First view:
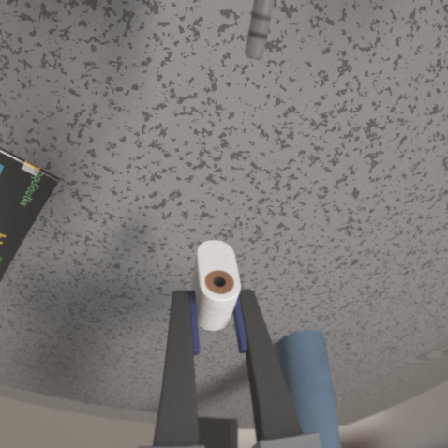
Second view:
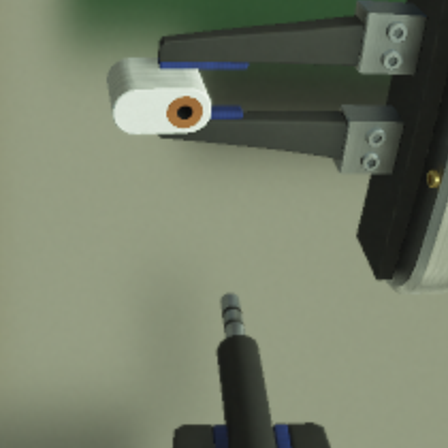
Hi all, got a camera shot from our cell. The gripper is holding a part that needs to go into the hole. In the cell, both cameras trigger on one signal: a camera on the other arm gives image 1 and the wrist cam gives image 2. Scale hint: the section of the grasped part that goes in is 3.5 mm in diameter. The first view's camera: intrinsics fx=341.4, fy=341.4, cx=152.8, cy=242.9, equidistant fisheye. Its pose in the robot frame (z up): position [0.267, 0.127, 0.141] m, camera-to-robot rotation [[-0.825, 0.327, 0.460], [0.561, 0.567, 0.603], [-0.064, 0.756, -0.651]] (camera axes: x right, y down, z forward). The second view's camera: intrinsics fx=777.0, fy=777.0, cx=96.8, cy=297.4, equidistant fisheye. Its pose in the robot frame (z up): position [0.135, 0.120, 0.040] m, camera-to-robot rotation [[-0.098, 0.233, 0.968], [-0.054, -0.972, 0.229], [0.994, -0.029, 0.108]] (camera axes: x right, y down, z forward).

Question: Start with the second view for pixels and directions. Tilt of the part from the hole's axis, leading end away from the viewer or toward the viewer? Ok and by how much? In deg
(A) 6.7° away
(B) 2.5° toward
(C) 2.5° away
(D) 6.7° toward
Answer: A
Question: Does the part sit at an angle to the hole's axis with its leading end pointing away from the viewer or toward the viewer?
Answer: Away
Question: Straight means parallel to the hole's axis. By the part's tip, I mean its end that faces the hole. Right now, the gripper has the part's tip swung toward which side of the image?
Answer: Right
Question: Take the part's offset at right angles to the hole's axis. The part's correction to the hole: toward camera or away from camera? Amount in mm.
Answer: Toward camera, 1.0 mm.
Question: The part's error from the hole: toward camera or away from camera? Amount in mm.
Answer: Away from camera, 1.0 mm.
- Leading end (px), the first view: [253, 58]
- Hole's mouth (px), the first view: [219, 281]
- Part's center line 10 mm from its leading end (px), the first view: [262, 7]
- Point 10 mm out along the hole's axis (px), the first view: [224, 260]
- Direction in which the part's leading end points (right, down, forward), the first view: [-0.09, 0.75, 0.66]
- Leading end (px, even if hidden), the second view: [229, 299]
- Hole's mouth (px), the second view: [184, 112]
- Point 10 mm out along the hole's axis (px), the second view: [191, 133]
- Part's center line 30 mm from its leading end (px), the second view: [248, 420]
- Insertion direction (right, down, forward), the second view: [-0.06, -0.68, 0.73]
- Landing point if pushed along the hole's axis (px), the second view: [177, 118]
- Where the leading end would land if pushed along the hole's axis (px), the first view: [213, 277]
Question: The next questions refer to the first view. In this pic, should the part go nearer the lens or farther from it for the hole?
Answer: Nearer
